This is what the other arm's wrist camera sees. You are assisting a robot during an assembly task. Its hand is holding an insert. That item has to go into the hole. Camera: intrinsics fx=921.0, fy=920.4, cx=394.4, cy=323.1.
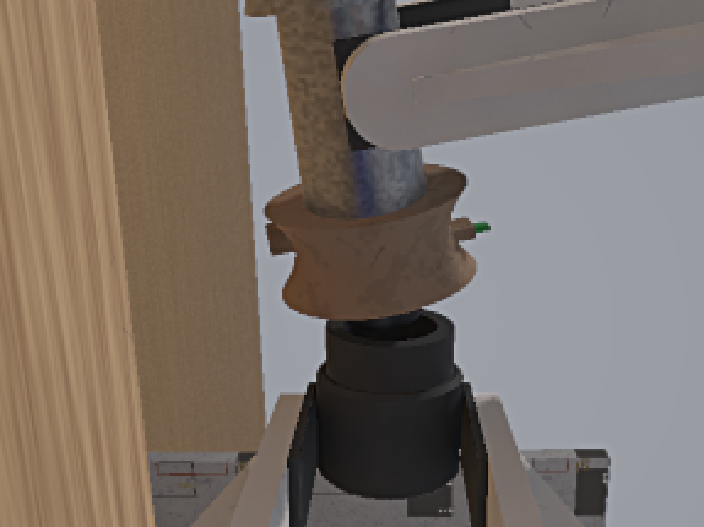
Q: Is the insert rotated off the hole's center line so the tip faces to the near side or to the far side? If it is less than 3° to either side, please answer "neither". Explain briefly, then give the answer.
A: If it were straight, the insert would be seen about 72° from end-on
It's seen about 66° from end-on
Its tail end leans 72 - 66 = 6° to the near side, so its tip points to the far side
So: Far side

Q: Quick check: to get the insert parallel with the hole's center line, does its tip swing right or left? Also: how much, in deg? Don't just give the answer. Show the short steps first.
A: Tip at (384, 314)
30 mm back along its center line: (352, 113)
If it were straight, that would be at (386, 107)
The difference has a component of 33.5 px left
At about 7.35 px/mm, that's 33.5 / 7.35 = 4.6 mm
Its tail end leans asin(4.6 / 30) = 9° that way, so its tip points right
So: Left, 9°

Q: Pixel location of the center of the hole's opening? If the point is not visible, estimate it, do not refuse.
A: (390, 325)

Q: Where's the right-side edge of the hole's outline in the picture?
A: (437, 325)

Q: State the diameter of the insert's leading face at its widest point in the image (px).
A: 73 px

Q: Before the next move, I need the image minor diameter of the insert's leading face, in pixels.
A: 29 px

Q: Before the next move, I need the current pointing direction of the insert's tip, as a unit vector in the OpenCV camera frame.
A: [0.14, 0.90, 0.42]

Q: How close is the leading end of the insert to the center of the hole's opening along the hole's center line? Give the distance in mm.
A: 2.4 mm

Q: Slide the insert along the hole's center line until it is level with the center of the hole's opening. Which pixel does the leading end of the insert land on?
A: (384, 329)
